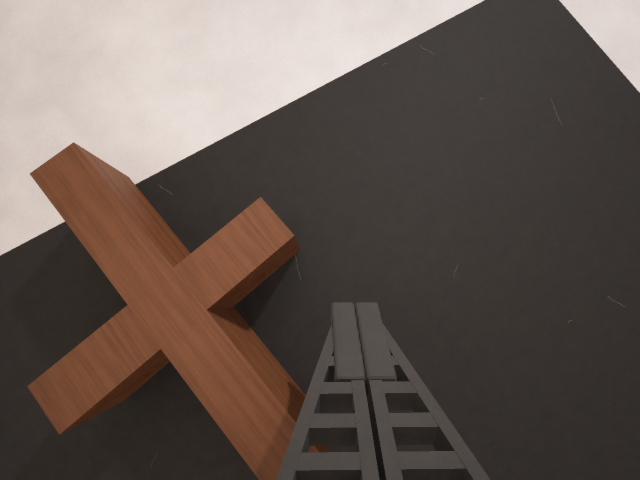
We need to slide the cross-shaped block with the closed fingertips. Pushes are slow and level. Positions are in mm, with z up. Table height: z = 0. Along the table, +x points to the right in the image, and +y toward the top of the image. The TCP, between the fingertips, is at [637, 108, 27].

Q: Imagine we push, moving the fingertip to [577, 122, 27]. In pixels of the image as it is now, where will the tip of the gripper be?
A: [195, 273]

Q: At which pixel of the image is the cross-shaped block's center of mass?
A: [187, 305]

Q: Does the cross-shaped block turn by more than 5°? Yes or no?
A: Yes

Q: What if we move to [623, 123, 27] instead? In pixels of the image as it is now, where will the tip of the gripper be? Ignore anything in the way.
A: [317, 270]

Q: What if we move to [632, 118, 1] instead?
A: [337, 287]

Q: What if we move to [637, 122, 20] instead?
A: [351, 274]

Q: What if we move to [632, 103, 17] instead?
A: [340, 323]

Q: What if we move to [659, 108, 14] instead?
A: [403, 310]
